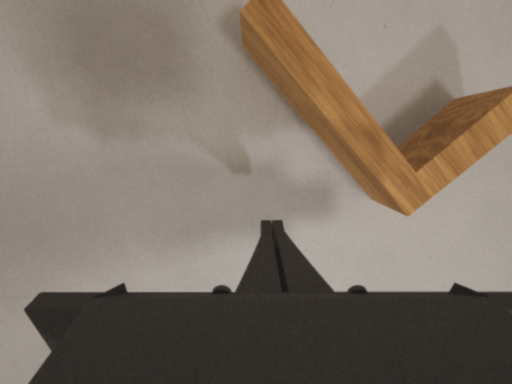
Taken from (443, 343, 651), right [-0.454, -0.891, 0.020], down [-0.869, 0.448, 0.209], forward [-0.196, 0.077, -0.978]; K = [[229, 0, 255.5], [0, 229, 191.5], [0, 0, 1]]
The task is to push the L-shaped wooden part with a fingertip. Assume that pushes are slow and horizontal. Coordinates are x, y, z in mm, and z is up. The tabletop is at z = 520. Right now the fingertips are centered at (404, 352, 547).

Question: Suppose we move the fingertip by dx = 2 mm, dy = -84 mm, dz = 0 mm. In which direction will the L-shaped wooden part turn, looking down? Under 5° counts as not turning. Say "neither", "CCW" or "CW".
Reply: CCW
